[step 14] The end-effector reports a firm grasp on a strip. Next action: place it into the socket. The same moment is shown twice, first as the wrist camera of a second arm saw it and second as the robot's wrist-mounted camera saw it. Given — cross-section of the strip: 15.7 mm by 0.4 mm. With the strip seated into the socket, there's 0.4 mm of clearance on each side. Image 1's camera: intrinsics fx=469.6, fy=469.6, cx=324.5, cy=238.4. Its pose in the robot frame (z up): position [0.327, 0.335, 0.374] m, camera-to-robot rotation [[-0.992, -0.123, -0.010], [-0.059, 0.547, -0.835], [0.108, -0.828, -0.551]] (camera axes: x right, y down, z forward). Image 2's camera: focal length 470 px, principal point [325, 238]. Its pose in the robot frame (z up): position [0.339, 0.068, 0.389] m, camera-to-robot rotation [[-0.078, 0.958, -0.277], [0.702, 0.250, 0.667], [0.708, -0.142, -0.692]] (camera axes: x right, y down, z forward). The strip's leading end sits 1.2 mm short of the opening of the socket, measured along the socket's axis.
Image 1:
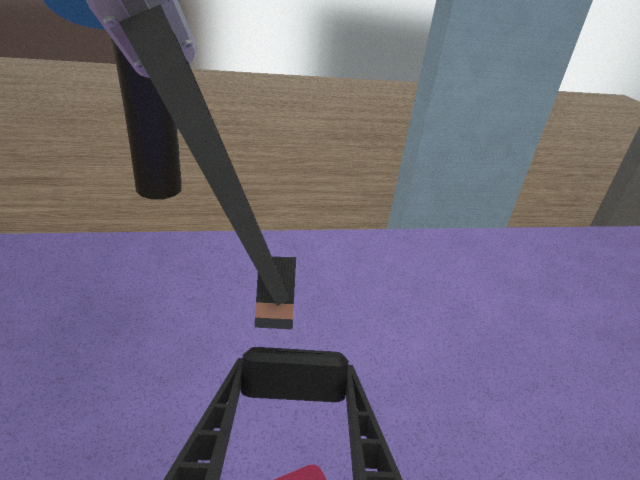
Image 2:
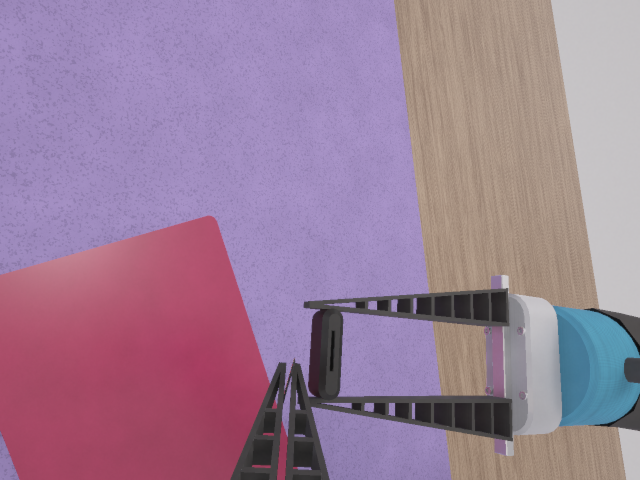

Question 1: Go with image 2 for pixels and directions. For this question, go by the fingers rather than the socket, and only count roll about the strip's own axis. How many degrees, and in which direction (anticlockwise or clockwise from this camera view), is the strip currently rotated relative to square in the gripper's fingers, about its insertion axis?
12.2°, clockwise

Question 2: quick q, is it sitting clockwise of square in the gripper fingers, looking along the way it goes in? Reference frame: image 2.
yes

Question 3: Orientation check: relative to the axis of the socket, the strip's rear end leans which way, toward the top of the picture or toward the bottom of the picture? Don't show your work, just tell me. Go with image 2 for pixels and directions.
Down

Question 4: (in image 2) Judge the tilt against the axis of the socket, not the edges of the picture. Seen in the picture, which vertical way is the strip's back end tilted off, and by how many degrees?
Down, 3.1°

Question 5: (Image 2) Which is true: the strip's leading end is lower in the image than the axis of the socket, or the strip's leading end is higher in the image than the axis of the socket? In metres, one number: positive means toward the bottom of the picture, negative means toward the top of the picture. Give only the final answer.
0.013

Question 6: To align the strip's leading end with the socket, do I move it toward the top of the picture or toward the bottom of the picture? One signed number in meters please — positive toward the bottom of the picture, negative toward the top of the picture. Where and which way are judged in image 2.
-0.013

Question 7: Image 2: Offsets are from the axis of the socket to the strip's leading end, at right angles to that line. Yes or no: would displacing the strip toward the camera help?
No

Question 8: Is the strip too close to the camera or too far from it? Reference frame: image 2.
Too close

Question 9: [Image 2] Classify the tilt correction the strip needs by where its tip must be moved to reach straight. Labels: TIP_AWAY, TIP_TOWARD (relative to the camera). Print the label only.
TIP_TOWARD

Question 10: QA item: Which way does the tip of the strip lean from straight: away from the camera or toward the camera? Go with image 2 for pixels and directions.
The tip leans 16.4° away from the camera.

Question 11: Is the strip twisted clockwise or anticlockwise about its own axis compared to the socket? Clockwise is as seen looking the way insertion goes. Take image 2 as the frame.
Clockwise

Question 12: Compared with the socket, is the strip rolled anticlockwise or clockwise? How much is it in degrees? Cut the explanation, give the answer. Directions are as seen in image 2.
12.2° clockwise
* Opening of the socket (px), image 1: [299, 351]
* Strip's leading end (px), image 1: [273, 328]
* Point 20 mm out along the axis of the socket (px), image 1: [303, 298]
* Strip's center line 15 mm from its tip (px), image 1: [275, 290]
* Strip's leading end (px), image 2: [289, 376]
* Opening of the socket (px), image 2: [332, 350]
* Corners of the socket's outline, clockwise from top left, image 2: [332, 330], [334, 331], [332, 370], [330, 370]
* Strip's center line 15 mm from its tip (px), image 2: [288, 380]
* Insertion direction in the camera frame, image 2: [-0.35, 0.19, 0.92]
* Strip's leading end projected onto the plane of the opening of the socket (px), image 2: [288, 376]
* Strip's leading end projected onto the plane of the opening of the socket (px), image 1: [273, 331]

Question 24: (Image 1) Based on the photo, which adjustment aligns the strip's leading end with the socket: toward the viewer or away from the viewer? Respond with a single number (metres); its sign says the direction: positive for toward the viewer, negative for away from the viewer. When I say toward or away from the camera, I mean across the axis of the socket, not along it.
0.019

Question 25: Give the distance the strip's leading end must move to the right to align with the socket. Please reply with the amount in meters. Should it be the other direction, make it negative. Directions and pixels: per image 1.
0.011
